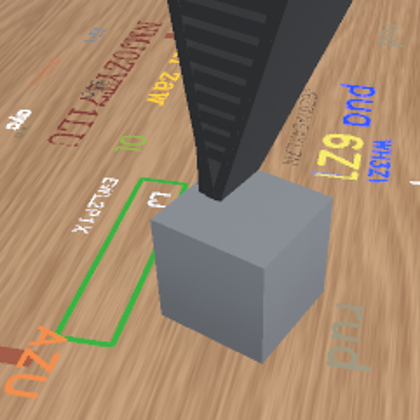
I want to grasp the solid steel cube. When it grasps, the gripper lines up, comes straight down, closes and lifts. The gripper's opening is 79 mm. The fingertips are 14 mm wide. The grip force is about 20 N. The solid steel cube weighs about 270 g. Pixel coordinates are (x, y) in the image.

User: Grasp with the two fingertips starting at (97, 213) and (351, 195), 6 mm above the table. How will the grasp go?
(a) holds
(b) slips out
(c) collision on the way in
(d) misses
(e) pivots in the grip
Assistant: d
